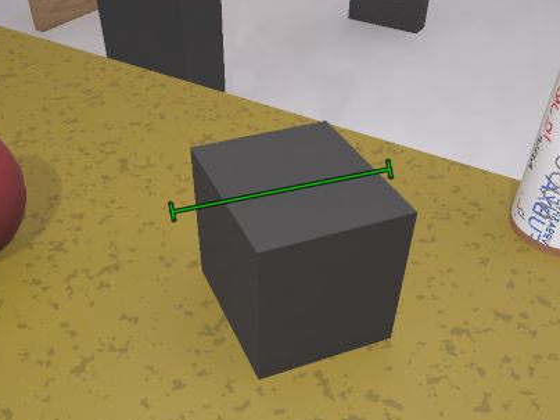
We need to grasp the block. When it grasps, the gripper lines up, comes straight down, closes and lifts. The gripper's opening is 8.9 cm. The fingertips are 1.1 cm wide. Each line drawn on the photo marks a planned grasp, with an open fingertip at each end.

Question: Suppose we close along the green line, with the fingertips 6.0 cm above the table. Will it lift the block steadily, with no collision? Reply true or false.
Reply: true
